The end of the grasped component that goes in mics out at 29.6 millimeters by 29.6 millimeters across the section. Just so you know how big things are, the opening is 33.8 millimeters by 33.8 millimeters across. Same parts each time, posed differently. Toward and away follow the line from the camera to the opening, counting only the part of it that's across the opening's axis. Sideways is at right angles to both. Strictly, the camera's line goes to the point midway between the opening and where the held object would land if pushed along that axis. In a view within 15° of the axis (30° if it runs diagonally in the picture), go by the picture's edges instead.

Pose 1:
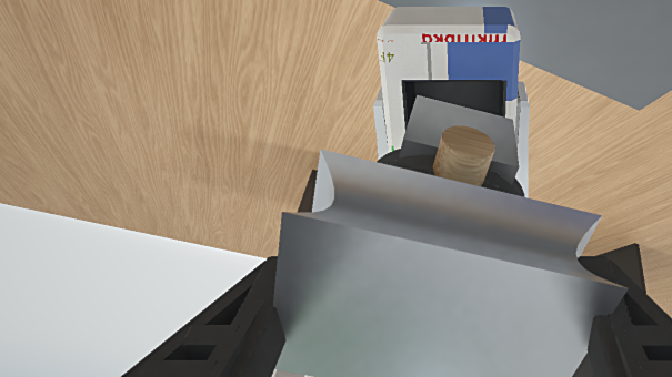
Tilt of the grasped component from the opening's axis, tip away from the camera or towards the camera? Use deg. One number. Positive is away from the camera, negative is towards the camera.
0
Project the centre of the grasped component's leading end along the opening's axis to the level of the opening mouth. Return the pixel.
(455, 117)

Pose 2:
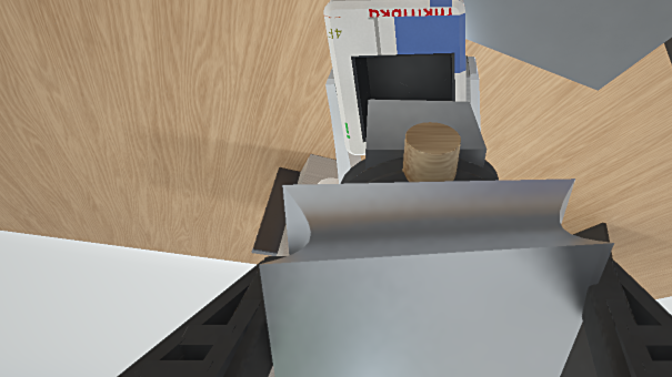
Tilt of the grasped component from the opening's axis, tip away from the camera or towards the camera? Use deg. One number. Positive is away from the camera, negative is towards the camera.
-1
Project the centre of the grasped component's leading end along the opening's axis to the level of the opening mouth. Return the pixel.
(419, 99)

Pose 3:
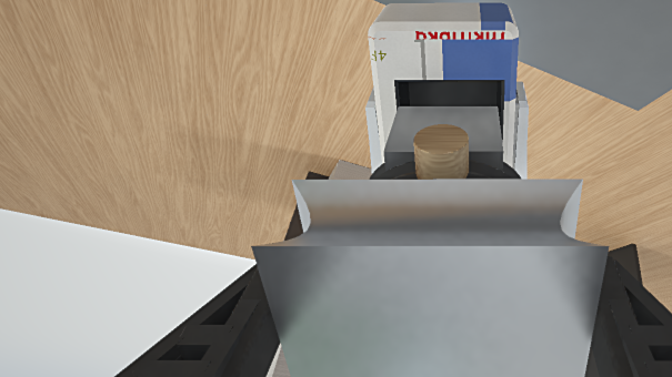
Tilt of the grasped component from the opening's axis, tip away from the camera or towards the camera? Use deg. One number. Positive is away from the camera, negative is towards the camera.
0
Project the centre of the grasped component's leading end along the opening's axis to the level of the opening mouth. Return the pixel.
(450, 127)

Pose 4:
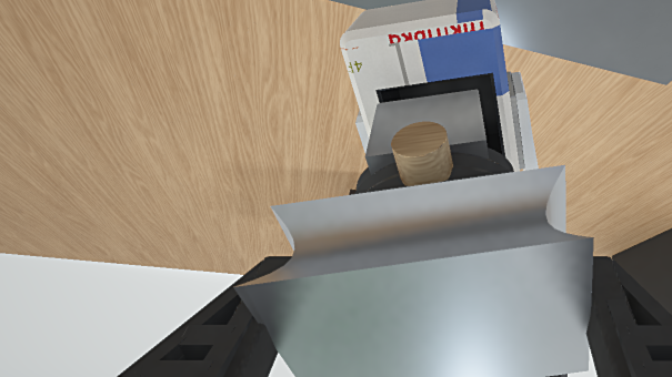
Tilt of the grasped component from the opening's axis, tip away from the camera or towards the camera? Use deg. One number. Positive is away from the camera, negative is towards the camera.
-5
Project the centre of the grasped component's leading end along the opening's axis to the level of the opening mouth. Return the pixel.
(436, 130)

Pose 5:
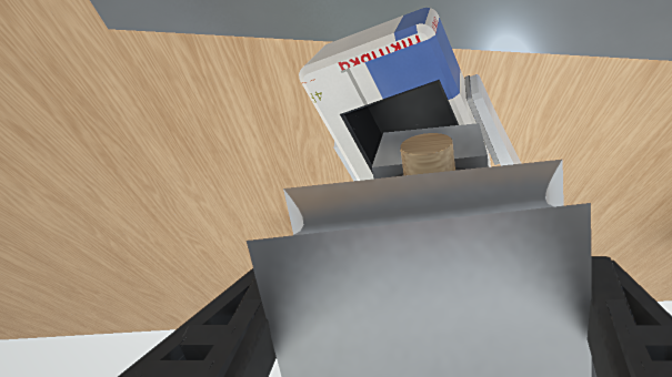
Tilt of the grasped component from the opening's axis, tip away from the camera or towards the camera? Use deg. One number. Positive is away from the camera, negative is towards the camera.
8
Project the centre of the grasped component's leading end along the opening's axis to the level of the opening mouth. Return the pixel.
(438, 150)

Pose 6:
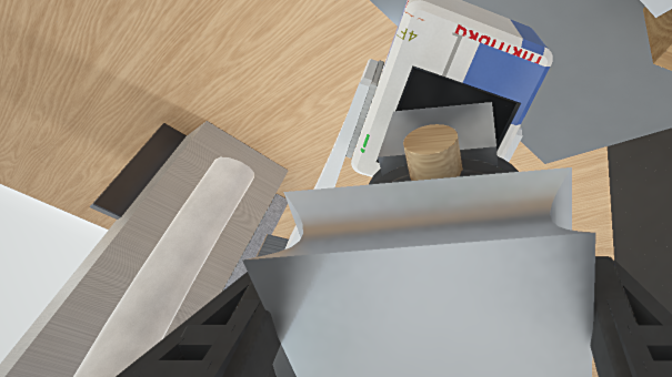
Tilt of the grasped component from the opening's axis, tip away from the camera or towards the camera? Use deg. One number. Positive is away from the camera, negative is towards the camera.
-2
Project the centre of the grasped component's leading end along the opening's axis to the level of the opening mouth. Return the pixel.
(448, 141)

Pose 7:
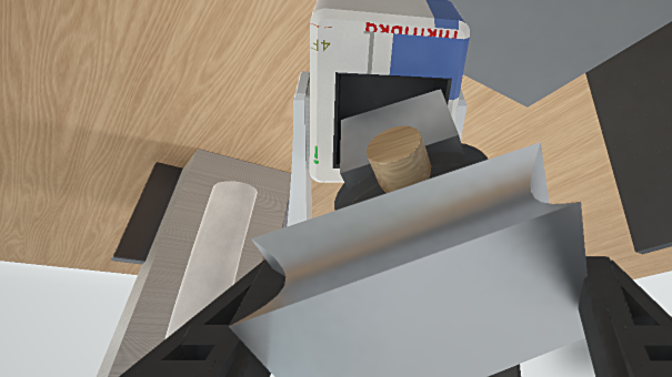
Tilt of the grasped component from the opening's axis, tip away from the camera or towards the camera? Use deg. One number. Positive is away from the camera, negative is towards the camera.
-1
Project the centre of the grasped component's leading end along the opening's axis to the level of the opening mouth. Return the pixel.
(402, 124)

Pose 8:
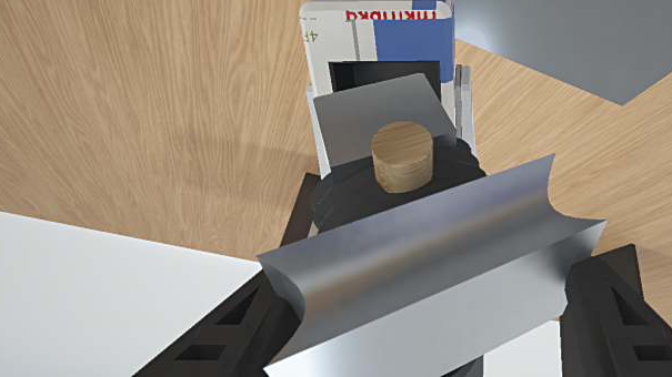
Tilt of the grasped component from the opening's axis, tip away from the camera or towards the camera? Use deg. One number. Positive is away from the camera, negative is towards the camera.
-5
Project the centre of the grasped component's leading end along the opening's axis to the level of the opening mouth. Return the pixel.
(385, 93)
